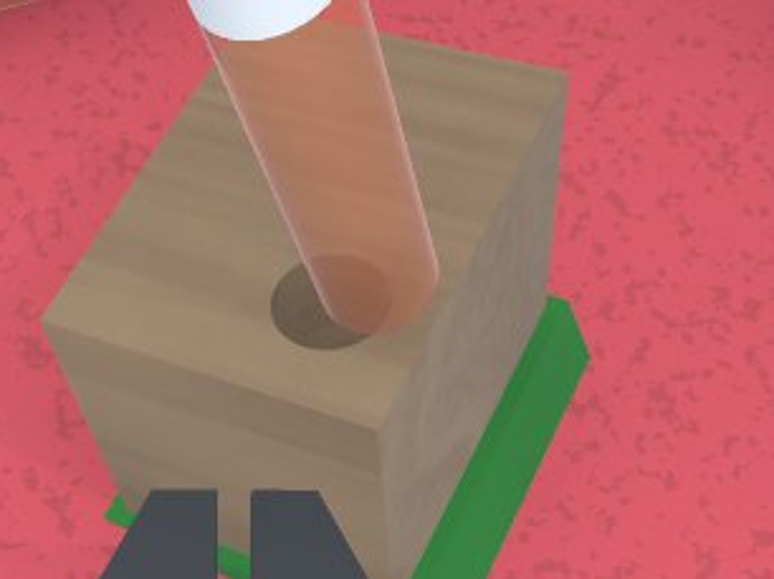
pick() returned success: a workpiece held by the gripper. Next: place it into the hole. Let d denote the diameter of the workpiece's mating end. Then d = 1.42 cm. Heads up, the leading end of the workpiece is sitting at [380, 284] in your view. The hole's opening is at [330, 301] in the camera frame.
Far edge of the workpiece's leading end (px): [374, 239]
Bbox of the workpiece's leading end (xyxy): [327, 238, 433, 332]
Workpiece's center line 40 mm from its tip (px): [295, 45]
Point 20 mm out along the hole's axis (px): [314, 176]
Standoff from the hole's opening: 1.4 mm
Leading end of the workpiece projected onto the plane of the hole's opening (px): [380, 292]
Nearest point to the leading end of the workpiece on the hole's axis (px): [329, 293]
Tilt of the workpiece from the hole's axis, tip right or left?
Right
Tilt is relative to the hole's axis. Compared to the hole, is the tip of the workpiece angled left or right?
Right.
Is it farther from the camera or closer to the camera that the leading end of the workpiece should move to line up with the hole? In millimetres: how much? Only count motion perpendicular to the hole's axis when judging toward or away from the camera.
Closer, 0.2 mm
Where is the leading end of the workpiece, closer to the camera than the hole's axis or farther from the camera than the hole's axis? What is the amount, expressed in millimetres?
Farther, 0.2 mm
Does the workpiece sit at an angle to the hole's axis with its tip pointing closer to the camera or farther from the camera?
Farther
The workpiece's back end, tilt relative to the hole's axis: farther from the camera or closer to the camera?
Closer
